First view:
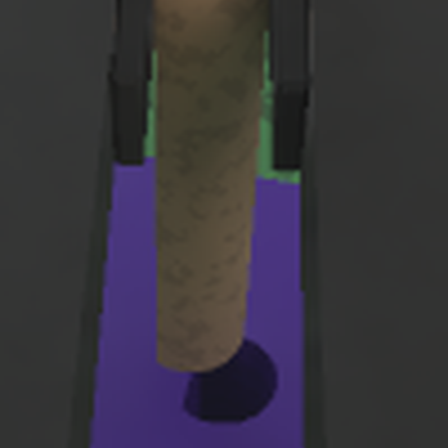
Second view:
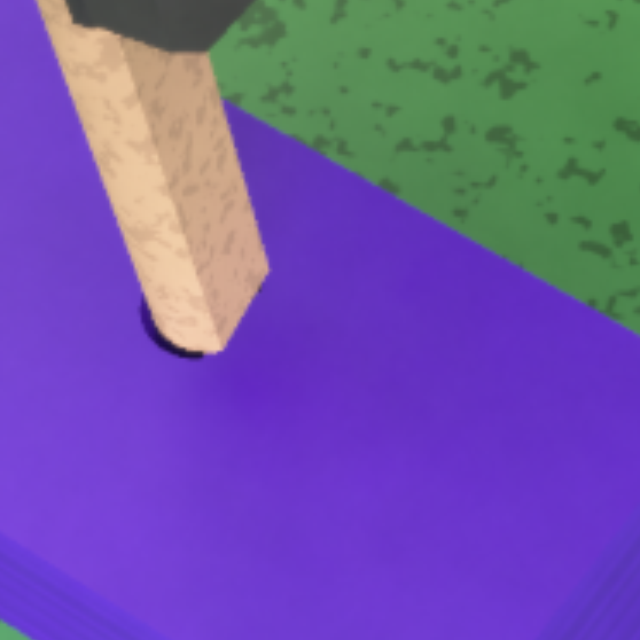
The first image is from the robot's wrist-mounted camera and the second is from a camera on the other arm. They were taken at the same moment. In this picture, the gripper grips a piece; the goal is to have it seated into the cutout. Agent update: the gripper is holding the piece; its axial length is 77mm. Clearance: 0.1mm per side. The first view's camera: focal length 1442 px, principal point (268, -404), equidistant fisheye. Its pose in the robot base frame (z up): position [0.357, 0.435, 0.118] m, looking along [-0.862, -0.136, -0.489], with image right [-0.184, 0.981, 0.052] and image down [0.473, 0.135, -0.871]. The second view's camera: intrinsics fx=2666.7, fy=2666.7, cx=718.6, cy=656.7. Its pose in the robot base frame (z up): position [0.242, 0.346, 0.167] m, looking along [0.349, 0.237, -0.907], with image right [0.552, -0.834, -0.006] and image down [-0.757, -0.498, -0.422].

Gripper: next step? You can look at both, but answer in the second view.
Roll the piece 11° clockwise, as seen from its rear end. Shift the piece 1 mm left and 3 mm away from the camera. Then push it straight in.
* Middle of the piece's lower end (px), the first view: (189, 326)
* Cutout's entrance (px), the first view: (222, 378)
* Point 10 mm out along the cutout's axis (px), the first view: (227, 309)
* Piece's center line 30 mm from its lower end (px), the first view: (197, 60)
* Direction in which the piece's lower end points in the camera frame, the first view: [-0.05, 0.87, 0.49]
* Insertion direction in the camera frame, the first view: [-0.05, 0.87, 0.49]
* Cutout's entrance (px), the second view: (203, 305)
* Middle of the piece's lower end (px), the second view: (213, 298)
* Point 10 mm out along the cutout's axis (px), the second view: (173, 217)
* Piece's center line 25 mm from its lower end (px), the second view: (132, 48)
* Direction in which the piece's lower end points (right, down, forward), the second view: [0.01, 0.42, 0.91]
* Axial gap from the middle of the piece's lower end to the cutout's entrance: 5 mm
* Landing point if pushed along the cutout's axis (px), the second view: (226, 338)
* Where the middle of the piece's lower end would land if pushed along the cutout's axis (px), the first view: (189, 358)
